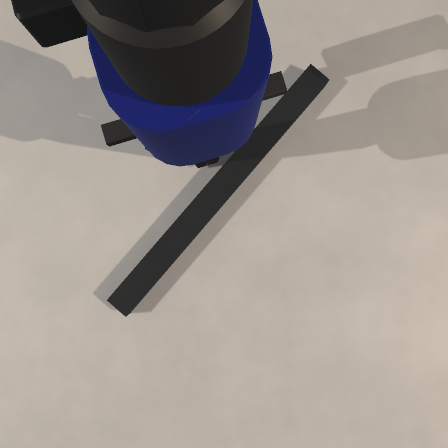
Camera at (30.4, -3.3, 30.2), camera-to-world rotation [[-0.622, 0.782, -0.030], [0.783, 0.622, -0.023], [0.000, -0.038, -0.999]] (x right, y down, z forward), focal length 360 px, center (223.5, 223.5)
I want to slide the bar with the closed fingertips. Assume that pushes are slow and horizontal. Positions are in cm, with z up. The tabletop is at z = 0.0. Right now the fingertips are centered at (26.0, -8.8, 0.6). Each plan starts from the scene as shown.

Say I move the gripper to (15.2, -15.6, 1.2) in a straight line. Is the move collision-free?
Yes

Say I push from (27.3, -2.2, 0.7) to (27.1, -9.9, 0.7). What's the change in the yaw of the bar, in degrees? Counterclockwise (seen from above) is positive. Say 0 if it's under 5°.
19

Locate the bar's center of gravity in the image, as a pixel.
(219, 189)

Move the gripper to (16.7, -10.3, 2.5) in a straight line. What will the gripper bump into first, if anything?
Nothing

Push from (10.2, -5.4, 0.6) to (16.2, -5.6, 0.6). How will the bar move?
It slides along with almost no turn.

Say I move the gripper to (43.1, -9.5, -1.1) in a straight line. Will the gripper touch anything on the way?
Yes.

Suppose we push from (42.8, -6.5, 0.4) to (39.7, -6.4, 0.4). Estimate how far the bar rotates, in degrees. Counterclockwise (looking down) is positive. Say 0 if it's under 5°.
0

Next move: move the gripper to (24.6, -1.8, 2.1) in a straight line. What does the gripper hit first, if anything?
The bar
